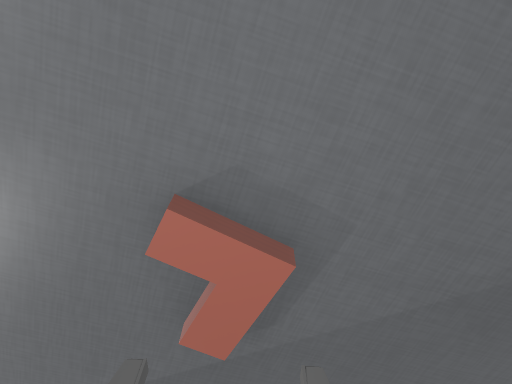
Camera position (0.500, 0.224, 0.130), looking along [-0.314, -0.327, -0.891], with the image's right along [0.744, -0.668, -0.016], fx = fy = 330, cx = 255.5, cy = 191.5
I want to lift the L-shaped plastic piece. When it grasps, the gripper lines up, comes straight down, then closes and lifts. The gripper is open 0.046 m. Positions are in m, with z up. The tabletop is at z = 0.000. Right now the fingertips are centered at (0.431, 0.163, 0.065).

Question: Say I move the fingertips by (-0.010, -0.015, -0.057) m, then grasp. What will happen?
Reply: It's held firmly, and lifts cleanly.
